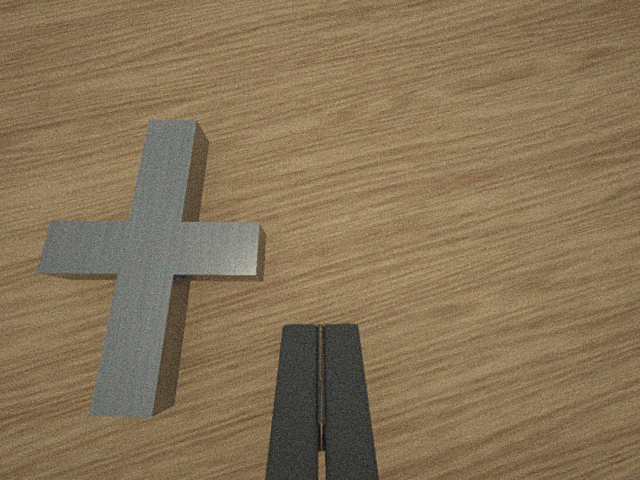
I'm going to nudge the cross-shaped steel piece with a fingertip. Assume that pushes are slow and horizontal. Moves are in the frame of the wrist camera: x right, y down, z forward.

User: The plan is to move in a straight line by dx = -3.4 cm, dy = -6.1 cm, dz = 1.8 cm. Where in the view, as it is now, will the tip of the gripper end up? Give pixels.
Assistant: (244, 189)

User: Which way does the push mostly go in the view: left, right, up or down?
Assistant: up

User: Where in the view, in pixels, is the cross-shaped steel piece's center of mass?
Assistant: (160, 252)

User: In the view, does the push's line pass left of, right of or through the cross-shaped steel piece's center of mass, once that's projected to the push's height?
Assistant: Right of it

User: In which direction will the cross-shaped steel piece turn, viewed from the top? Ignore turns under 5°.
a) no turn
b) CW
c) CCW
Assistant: c

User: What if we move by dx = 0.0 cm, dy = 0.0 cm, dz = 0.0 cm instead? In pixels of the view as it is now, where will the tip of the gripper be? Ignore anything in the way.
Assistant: (320, 338)

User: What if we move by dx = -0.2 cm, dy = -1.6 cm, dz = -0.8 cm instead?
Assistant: (315, 302)
